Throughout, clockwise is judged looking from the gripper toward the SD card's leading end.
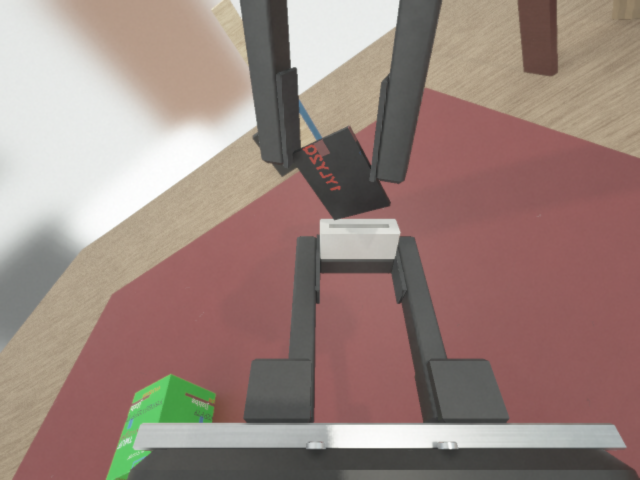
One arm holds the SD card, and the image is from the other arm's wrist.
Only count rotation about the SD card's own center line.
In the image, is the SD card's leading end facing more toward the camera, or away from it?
away
